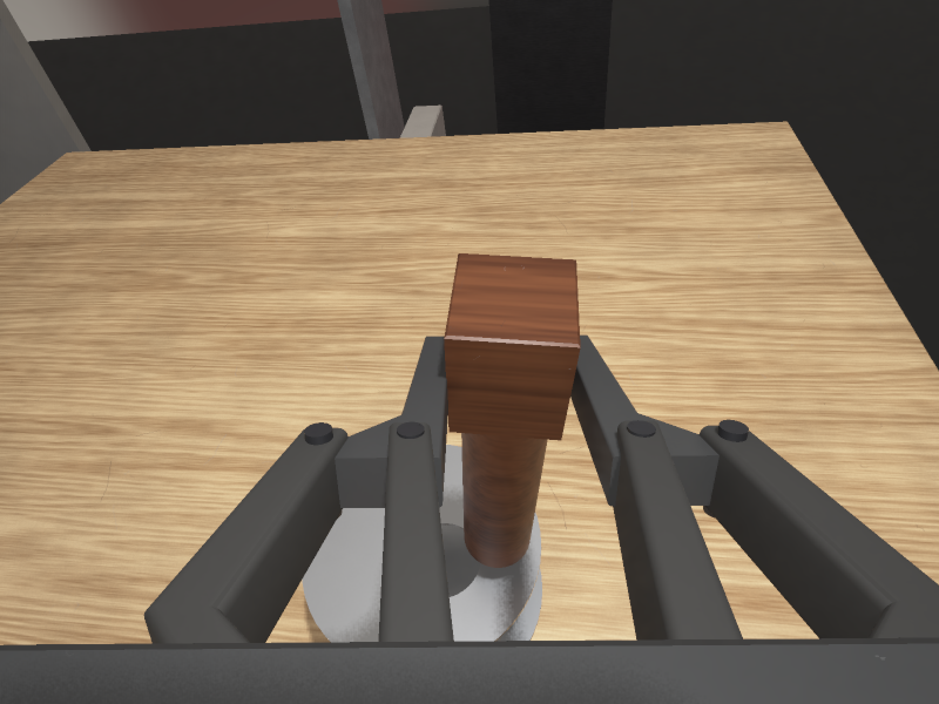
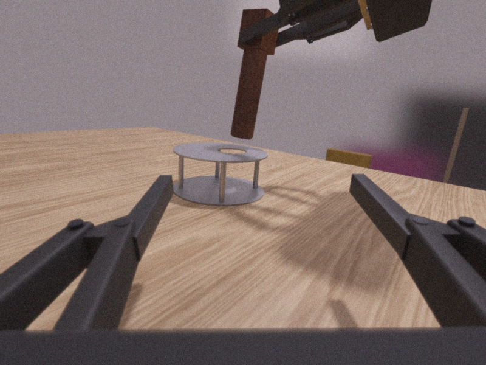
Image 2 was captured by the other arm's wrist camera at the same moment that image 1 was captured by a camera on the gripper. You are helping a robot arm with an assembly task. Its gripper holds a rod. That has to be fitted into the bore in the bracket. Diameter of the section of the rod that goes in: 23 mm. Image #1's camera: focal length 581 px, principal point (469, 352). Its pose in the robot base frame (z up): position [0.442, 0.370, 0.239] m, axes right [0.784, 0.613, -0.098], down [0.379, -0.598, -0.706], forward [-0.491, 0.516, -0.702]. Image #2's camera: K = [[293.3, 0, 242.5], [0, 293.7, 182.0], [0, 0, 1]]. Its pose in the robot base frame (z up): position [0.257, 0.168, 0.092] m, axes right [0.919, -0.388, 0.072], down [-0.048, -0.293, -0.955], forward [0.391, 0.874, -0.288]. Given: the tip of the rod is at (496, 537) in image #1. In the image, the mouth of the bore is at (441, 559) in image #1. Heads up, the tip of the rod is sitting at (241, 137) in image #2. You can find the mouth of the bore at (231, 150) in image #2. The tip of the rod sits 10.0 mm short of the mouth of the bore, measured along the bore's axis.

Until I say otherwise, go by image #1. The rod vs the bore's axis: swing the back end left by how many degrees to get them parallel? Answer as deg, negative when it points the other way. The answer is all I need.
+5
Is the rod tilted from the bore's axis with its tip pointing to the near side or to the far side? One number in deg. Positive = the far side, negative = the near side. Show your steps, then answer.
Tip at (496, 537)
50 mm back along its center line: (502, 462)
If it were straight, that would be at (485, 454)
The difference has a component of 11.1 px to the near side
At about 2.91 px/mm, that's 11.1 / 2.91 = 3.8 mm
Its back end leans asin(3.8 / 50) = 4° that way, so its tip points to the far side
Final answer: +4
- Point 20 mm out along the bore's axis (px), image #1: (433, 532)
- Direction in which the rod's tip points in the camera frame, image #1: [0.00, 0.67, 0.75]
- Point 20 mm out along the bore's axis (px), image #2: (233, 129)
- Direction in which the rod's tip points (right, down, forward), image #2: [-0.17, 0.96, 0.23]
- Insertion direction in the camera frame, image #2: [-0.07, 0.95, 0.29]
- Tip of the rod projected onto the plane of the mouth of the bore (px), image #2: (240, 147)
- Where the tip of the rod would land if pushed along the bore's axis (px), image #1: (498, 550)
